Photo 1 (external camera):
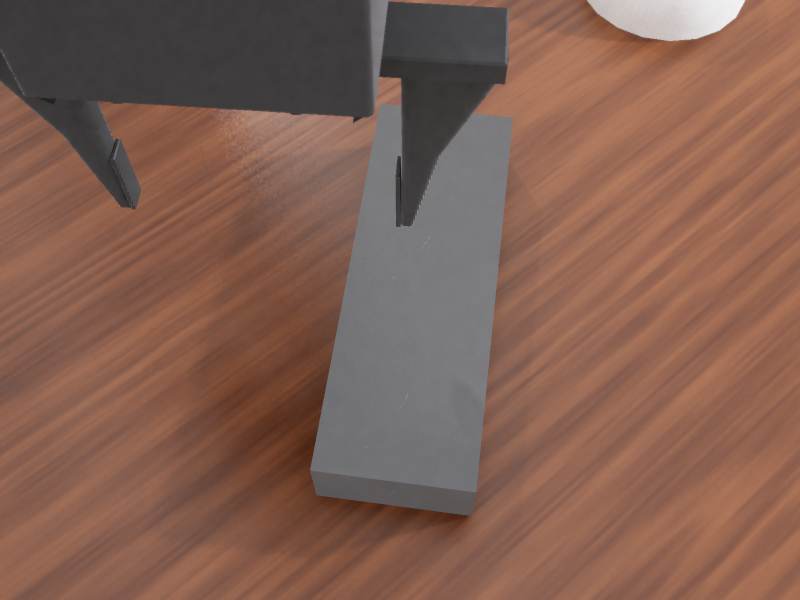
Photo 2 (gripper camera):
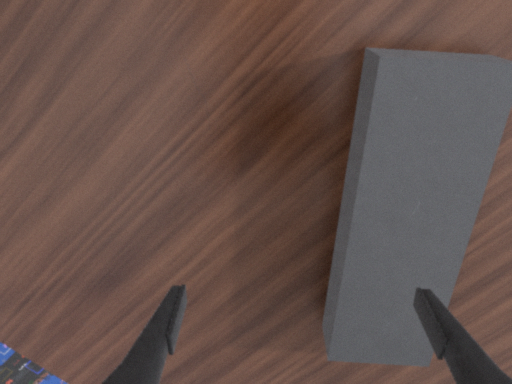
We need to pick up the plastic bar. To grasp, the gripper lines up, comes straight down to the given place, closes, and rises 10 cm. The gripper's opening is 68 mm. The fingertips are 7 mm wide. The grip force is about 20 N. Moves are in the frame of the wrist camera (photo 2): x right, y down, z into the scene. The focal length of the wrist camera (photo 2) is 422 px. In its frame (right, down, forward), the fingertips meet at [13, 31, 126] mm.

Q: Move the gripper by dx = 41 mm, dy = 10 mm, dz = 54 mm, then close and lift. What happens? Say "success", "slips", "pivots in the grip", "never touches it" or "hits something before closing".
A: success

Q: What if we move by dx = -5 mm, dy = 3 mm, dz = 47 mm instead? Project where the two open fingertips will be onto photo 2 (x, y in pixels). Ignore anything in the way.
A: [192, 273] and [358, 275]

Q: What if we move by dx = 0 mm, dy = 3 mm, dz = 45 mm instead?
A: [204, 272] and [372, 275]

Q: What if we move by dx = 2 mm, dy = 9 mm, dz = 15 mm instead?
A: [200, 308] and [403, 311]

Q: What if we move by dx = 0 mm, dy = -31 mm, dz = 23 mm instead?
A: [197, 191] and [390, 193]
